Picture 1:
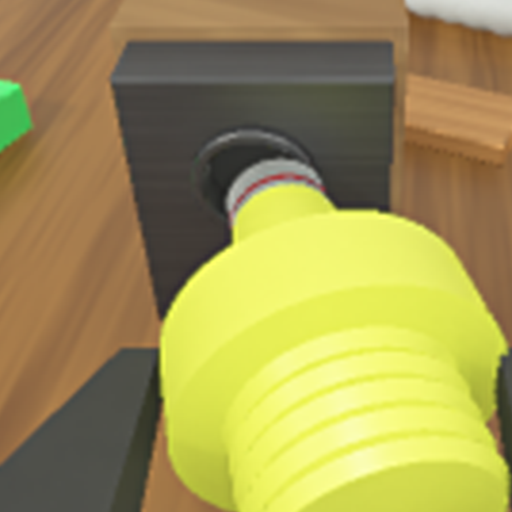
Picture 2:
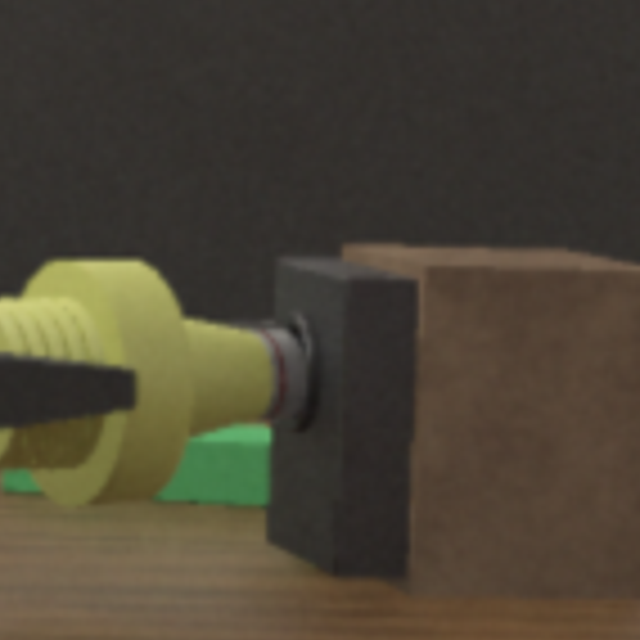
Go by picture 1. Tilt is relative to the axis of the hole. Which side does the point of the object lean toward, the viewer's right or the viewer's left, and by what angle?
The viewer's left, 16°
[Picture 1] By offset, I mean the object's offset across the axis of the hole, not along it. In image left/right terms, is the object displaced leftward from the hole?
No
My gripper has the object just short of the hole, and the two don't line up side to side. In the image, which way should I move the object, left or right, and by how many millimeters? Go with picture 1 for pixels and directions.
Left, 3.1 mm
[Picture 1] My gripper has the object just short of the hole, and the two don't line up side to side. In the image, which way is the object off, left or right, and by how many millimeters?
Right, 3.1 mm
